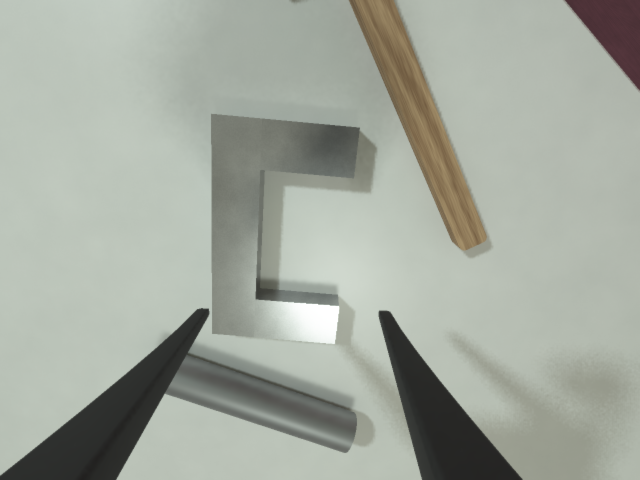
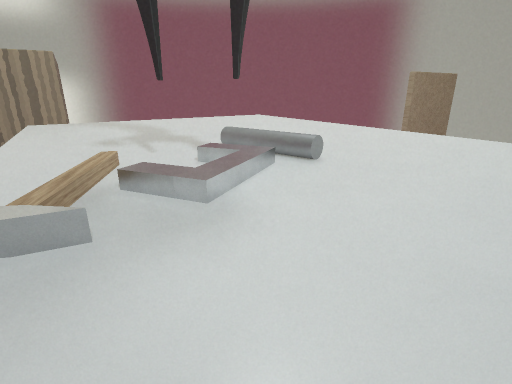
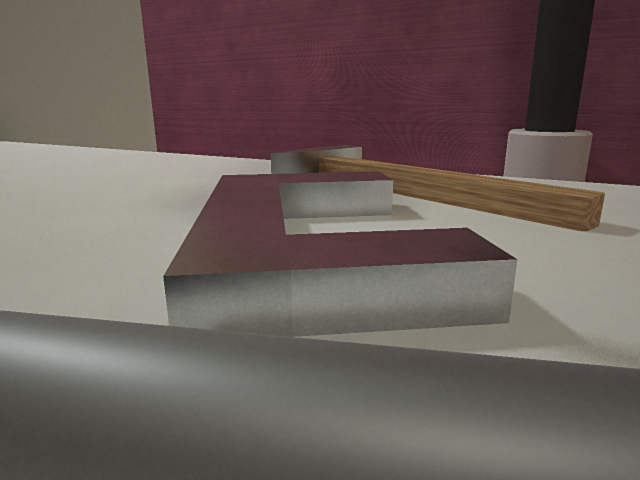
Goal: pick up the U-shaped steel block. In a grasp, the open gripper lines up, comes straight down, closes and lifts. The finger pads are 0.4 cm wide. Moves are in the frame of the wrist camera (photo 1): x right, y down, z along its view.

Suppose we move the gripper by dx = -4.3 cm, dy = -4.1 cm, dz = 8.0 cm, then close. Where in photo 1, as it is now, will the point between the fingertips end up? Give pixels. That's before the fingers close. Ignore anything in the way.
[240, 230]

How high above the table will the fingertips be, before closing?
0.3 cm

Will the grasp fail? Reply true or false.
false

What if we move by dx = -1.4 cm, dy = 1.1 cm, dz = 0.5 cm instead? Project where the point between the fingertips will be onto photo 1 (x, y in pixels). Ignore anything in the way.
[265, 332]

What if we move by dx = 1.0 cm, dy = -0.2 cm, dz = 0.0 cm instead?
[315, 308]

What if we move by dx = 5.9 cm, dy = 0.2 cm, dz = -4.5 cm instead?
[459, 344]

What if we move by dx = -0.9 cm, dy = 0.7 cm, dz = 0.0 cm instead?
[274, 328]
